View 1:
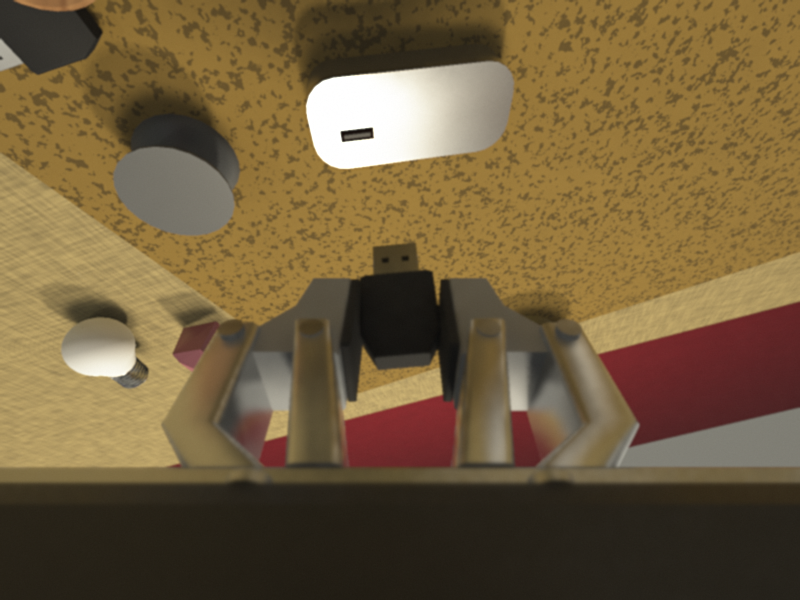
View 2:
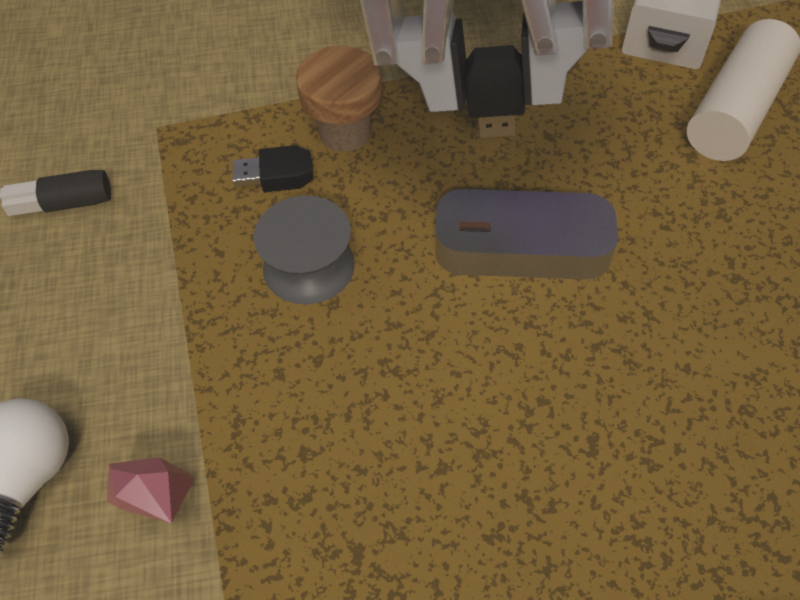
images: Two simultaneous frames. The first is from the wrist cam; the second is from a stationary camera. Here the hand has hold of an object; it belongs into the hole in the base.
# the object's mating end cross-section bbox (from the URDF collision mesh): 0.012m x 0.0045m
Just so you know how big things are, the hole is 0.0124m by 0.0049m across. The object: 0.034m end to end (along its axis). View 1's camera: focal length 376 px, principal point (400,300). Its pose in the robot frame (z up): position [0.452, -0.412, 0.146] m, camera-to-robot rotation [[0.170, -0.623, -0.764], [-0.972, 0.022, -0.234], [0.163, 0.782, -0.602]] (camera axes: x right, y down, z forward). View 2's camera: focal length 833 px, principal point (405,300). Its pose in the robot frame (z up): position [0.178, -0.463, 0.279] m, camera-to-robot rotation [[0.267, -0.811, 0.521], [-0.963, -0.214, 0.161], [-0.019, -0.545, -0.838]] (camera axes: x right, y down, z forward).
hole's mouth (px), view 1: (357,134)
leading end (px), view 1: (394,249)
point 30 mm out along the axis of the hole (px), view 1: (366,184)
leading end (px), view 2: (497,132)
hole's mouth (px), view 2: (475,226)
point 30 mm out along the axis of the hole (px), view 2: (479,176)
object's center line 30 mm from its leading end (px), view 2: (494,64)
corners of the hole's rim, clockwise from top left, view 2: (459,221), (490,222), (490,232), (459,231)
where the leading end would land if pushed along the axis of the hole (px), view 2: (486,233)
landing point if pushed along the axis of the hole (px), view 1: (371,141)
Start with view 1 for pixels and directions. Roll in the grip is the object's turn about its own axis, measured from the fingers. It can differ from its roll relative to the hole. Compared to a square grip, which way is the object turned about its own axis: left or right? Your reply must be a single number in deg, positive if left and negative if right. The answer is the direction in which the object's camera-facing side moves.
4.0
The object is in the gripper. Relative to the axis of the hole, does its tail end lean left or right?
left
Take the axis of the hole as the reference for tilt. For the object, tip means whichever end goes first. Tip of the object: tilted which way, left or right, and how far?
5.9° to the right
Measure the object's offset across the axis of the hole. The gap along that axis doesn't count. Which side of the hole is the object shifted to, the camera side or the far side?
The far side, 3.6 mm.
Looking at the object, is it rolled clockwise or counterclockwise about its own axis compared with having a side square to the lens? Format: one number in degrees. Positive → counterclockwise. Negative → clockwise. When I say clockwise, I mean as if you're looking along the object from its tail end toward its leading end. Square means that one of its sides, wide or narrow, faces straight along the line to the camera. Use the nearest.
1.6
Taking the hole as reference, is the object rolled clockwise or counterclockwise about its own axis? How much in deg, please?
counterclockwise, 2.0 deg
